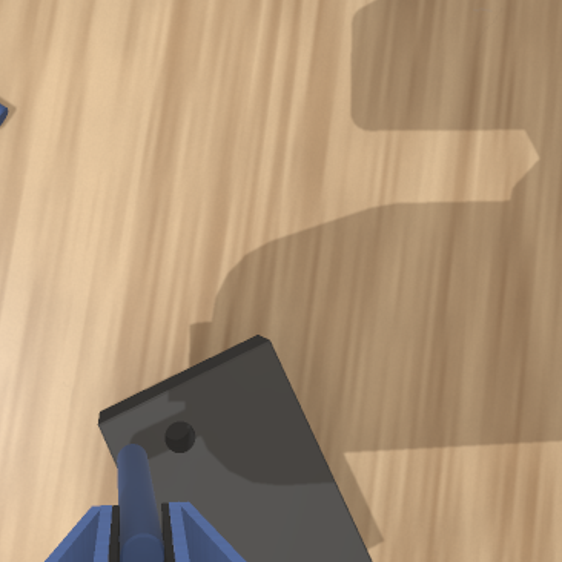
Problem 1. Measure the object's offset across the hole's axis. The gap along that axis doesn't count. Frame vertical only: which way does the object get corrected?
Toward the top
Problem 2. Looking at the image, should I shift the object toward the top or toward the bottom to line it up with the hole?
Shift it toward the top of the image.
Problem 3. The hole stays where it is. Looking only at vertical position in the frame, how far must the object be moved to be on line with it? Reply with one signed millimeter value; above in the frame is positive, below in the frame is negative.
+3.3 mm
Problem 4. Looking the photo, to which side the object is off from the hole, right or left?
Left
